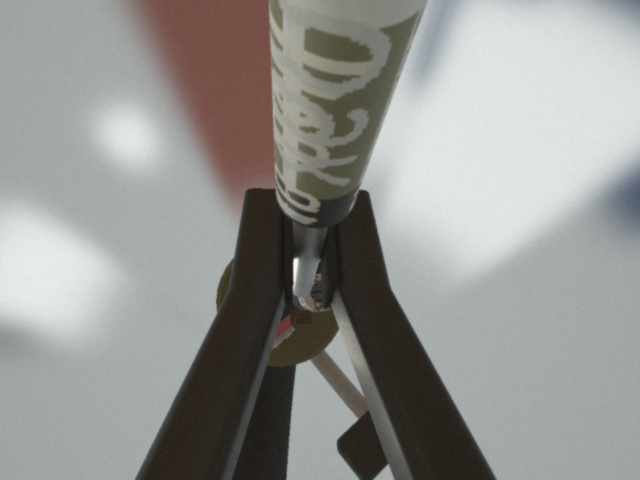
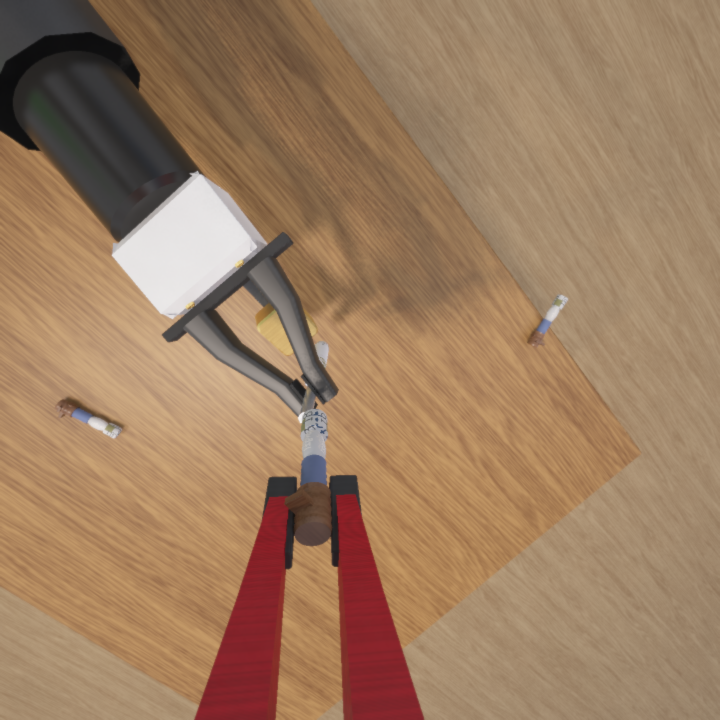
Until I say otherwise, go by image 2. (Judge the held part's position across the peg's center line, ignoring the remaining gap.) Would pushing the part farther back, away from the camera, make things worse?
No

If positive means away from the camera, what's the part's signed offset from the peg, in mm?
-4.7 mm

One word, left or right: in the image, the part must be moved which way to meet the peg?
left

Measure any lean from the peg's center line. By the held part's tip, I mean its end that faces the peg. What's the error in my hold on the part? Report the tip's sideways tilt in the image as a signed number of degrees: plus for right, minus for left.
-6°

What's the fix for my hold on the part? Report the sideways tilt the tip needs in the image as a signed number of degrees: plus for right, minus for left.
6°

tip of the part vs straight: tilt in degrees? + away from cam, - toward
-10°

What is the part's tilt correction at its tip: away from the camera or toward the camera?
The tip needs 10° away from the camera.
